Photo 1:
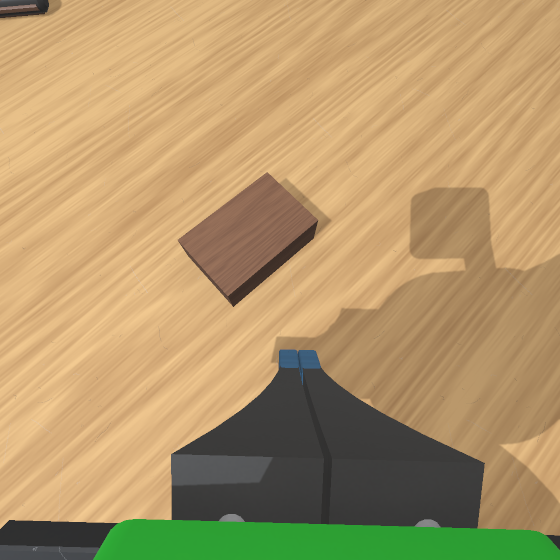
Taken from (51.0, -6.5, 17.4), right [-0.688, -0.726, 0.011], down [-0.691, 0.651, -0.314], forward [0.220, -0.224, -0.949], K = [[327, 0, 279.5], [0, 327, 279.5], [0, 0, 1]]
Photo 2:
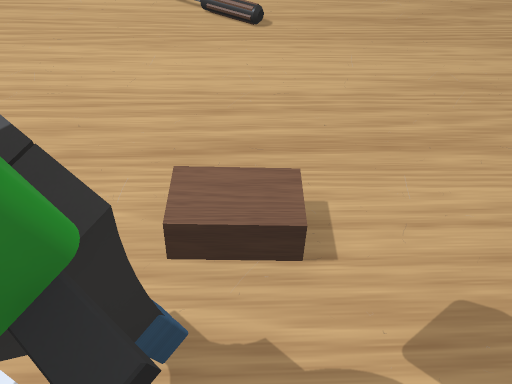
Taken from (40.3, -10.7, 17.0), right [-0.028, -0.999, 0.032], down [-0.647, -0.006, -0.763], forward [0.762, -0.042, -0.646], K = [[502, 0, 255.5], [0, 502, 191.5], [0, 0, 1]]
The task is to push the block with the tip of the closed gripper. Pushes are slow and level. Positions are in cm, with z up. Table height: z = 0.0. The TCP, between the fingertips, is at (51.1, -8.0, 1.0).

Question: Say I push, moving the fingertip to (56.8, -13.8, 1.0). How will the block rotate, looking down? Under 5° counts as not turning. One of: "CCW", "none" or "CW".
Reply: CCW
